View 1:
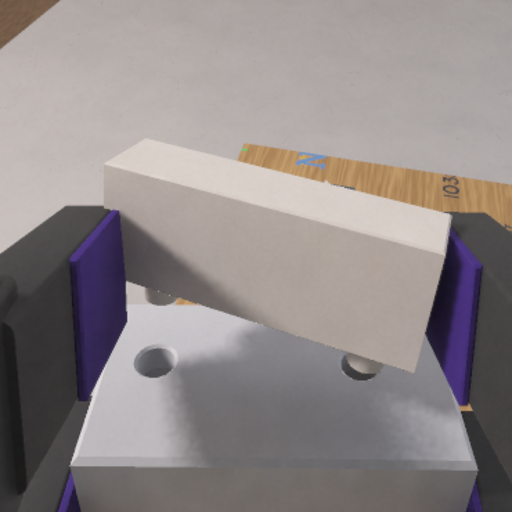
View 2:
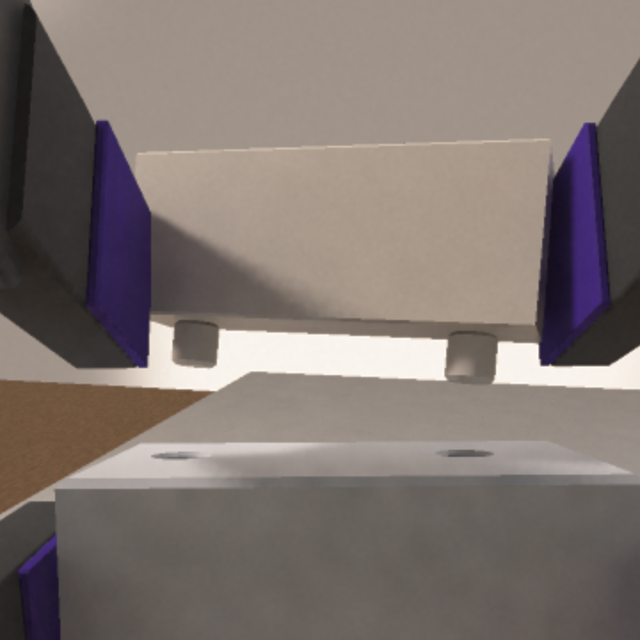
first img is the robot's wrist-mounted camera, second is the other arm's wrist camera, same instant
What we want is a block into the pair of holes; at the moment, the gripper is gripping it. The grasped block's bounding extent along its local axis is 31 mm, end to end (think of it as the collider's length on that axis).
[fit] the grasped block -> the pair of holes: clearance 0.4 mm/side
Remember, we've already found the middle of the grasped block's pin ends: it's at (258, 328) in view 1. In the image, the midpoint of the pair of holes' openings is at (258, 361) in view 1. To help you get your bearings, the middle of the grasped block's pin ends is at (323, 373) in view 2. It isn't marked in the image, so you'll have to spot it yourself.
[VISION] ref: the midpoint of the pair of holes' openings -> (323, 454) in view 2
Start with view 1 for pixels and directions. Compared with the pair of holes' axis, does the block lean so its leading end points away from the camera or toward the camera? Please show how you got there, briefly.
Leading end at (258, 328)
30 mm back along its center line: (275, 191)
If it were straight, that would be at (259, 199)
The difference has a component of 9.8 px away from the camera
At about 3.19 px/mm, that's 9.8 / 3.19 = 3.1 mm
Its tail end leans asin(3.1 / 30) = 6° that way, so its leading end points toward the camera
=> toward
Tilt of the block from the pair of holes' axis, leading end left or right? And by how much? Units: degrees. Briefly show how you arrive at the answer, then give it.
Leading end at (258, 328)
30 mm back along its center line: (275, 191)
If it were straight, that would be at (259, 199)
The difference has a component of 16.7 px right
At about 5.81 px/mm, that's 16.7 / 5.81 = 2.9 mm
Its tail end leans asin(2.9 / 30) = 6° that way, so its leading end points left
=> left, 6°
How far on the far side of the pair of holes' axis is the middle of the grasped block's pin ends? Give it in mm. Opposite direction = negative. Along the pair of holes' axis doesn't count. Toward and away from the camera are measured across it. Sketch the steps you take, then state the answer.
View 1: leading end at (258, 328), pair of holes at (258, 361)
View 2: leading end at (323, 373), pair of holes at (323, 454)
Let g be the gap along the axis, d the offset away from view 1's camera, and s the offset to the right in view 1
s ≈ 0.0 mm
In view 1 it looks 6.2 mm out along the axis: 0.66 g + 0.75 d = 6.2
In view 2 it looks 11.7 mm out along the axis: 0.99 g + 0.13 d = 11.7
Solving: g = 12.1 mm, d = -2.4 mm
=> -2.4
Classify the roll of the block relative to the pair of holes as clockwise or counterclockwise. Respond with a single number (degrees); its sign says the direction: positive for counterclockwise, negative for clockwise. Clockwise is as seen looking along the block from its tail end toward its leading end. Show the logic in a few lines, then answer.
Across its leading end, its midline runs from (146, 292) to (382, 368)
Matched to the pair of holes, that would run from (131, 317) to (382, 339)
So it's rolled about 19° clockwise
=> -19
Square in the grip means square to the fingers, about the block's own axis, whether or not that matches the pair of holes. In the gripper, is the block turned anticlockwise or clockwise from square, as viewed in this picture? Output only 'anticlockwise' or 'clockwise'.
clockwise
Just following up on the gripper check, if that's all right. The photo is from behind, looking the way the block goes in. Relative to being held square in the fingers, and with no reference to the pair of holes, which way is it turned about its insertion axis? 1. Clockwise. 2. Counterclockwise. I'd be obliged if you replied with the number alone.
1
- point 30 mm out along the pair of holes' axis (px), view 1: (258, 247)
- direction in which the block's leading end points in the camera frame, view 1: [-0.12, 0.91, 0.40]
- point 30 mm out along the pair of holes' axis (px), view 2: (322, 251)
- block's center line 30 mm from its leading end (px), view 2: (341, 168)
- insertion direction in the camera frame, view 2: [0.00, 0.99, 0.10]
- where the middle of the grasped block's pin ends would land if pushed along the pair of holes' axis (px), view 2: (324, 456)
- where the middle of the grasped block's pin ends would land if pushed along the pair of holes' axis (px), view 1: (258, 371)
